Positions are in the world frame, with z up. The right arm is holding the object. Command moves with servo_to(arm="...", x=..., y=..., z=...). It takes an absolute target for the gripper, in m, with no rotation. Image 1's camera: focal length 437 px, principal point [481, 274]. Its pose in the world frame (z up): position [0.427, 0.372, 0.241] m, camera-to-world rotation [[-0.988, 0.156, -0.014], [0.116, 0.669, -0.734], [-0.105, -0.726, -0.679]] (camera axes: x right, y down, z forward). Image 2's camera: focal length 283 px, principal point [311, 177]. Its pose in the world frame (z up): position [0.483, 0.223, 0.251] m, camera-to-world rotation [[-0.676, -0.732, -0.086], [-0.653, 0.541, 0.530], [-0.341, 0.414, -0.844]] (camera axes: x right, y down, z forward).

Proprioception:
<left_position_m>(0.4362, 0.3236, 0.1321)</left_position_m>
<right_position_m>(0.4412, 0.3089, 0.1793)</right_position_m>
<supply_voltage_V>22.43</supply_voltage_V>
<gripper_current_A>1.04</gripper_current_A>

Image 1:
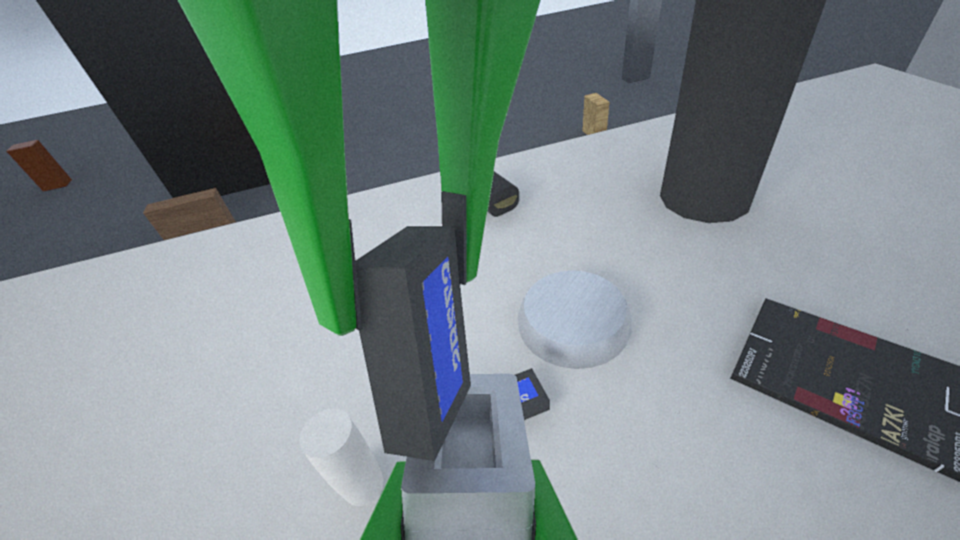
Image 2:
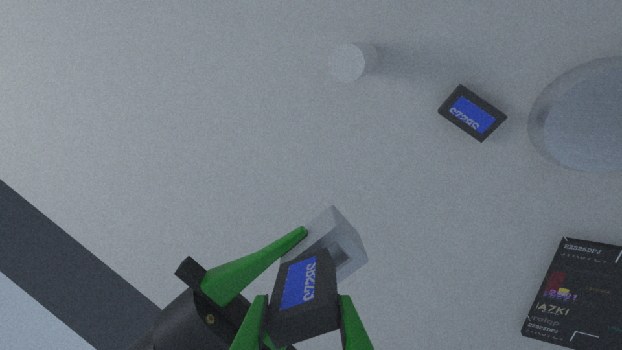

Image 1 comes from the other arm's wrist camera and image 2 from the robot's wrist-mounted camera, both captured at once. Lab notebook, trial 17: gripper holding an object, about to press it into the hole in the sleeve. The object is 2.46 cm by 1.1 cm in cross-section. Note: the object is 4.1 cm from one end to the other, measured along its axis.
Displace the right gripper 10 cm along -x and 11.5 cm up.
servo_to(arm="right", x=0.3412, y=0.3089, z=0.2943)
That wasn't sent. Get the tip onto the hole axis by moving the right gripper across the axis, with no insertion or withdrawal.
servo_to(arm="right", x=0.4330, y=0.3065, z=0.1770)
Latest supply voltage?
22.43 V
